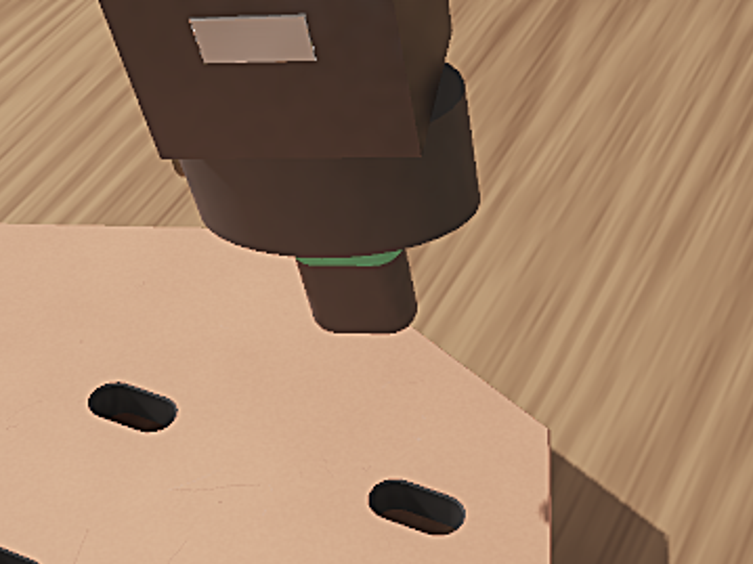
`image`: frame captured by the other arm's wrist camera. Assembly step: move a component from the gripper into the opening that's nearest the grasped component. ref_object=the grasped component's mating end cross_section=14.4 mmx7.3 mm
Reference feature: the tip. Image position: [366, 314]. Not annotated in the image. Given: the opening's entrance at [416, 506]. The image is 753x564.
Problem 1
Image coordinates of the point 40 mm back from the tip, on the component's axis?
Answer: [296, 44]
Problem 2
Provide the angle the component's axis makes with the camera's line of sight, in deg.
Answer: 47°
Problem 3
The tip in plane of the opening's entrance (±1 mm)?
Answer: No
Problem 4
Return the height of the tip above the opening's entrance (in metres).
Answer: 0.0292 m
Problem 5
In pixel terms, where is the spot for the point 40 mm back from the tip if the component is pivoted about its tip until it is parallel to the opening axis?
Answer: [346, 27]
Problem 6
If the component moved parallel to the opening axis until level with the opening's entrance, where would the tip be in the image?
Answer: [375, 462]
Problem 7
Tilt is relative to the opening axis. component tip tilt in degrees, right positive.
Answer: 8
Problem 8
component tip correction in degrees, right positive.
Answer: -8
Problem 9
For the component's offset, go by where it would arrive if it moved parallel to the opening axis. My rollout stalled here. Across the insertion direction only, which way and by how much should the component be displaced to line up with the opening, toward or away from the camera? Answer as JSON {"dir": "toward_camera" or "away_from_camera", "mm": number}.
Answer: {"dir": "toward_camera", "mm": 9.3}
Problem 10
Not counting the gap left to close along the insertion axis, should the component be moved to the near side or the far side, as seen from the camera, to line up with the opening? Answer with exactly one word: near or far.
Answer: near
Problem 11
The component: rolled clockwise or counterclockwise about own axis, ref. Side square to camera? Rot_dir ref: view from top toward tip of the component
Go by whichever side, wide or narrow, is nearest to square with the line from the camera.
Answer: Clockwise
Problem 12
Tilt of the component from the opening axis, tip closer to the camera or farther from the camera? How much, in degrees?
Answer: Farther, 3°
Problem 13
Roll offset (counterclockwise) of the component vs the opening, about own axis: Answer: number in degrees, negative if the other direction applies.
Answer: 15
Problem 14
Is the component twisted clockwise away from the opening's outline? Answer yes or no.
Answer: No
